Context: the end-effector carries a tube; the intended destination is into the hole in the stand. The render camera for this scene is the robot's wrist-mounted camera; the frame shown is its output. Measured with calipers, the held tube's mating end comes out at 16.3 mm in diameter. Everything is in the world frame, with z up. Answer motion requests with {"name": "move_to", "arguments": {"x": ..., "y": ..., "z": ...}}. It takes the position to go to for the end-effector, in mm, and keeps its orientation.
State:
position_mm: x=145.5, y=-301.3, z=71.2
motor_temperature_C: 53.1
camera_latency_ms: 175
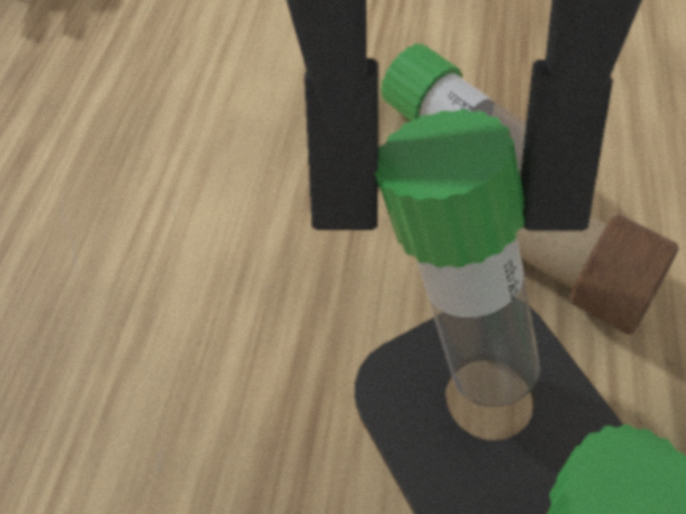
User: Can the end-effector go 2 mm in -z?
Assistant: {"name": "move_to", "arguments": {"x": 145.5, "y": -301.3, "z": 69.2}}
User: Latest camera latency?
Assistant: 175 ms
